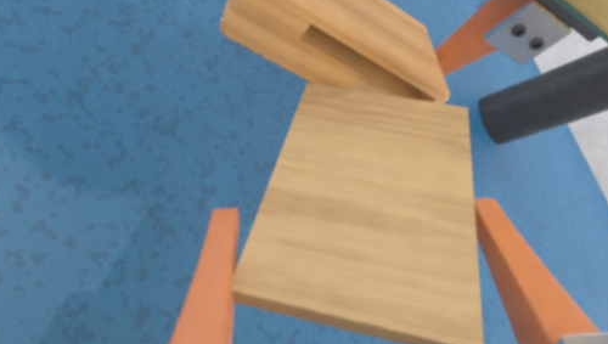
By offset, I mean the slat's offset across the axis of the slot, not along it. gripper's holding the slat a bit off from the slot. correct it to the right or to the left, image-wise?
to the left

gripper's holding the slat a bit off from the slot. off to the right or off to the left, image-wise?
to the right

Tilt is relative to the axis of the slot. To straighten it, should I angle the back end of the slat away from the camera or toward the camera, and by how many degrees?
Away from the camera, 3 degrees

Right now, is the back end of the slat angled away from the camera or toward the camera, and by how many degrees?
Toward the camera, 3 degrees

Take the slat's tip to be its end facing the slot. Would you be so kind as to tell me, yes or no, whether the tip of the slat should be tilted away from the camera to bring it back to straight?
No

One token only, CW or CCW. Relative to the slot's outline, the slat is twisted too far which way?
CCW

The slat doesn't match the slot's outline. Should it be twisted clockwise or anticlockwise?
clockwise

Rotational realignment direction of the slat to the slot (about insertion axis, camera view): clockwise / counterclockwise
clockwise

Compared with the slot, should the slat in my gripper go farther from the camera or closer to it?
It should go closer to the camera.

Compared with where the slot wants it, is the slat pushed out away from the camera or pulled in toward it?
Pushed out

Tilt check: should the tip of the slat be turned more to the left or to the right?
left

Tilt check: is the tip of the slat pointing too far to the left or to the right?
right

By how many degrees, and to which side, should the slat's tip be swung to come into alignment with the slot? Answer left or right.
12 degrees, left
